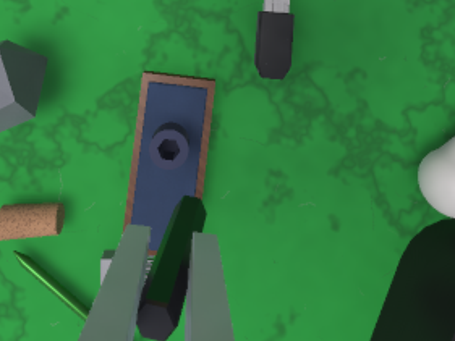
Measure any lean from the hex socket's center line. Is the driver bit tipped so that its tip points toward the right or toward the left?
Its tip points toward the right.

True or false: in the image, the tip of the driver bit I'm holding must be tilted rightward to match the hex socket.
False

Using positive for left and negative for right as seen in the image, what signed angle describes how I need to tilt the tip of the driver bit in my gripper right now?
9°

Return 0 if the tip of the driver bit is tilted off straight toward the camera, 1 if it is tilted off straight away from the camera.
0

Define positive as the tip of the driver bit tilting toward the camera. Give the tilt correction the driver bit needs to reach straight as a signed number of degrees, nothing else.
-7

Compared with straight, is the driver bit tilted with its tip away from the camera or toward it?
It's tilted with its tip toward the camera.

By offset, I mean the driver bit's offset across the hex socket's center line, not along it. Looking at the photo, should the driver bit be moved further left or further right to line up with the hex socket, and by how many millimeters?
Further left, 10 mm

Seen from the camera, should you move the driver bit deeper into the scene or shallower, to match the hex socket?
Deeper

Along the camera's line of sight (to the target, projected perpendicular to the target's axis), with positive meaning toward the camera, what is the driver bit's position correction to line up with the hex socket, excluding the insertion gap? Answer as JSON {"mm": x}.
{"mm": -5}
